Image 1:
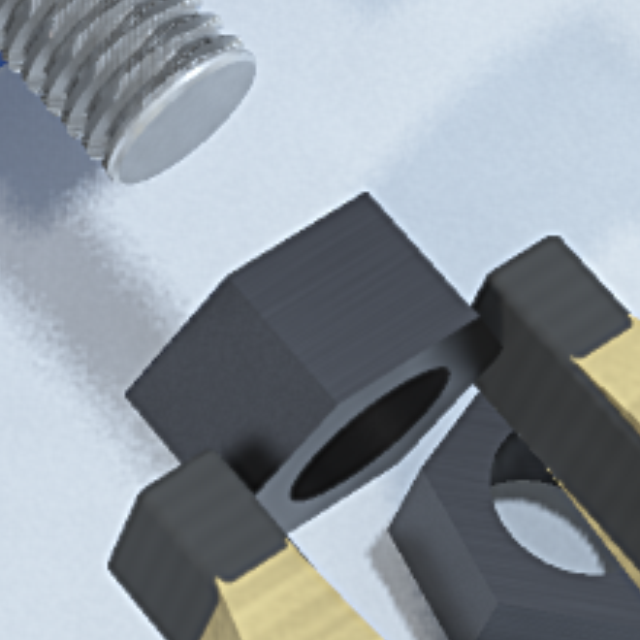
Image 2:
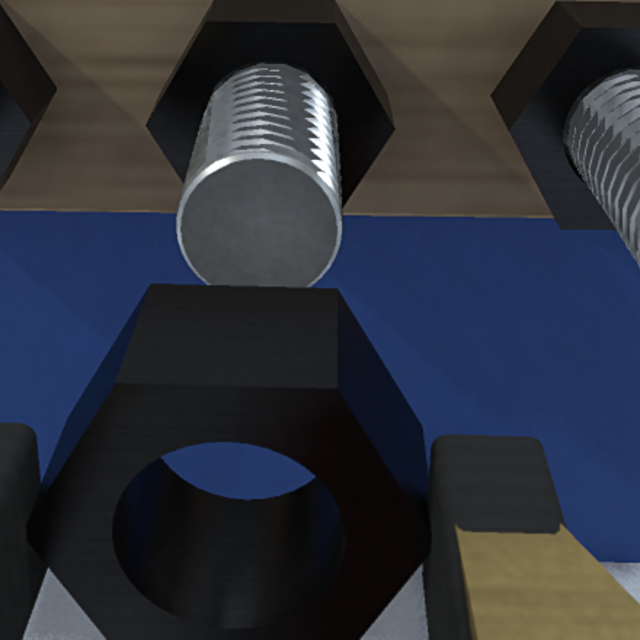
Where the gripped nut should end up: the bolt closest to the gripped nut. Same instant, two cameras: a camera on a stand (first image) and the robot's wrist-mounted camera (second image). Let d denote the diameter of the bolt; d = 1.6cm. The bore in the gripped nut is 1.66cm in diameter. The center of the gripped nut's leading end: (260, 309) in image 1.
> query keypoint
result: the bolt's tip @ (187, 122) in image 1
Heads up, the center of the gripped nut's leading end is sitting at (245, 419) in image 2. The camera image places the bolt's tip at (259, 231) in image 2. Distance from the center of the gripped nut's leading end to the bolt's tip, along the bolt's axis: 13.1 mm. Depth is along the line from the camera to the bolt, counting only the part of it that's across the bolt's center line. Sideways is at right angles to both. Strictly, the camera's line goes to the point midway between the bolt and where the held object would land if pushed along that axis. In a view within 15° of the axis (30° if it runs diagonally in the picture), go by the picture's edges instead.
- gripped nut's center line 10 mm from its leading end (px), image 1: (340, 401)
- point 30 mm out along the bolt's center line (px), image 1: (440, 396)
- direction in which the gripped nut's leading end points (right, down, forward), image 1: [-0.55, -0.69, 0.47]
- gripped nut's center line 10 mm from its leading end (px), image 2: (233, 503)
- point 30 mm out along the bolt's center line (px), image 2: (235, 439)
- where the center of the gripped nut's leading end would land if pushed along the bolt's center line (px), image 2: (253, 334)
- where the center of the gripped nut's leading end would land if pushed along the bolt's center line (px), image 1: (155, 193)
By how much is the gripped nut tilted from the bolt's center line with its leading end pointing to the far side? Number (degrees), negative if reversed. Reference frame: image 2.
0
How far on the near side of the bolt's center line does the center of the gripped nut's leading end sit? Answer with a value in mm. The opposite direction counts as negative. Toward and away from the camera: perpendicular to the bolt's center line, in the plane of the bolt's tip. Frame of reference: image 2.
-11.0
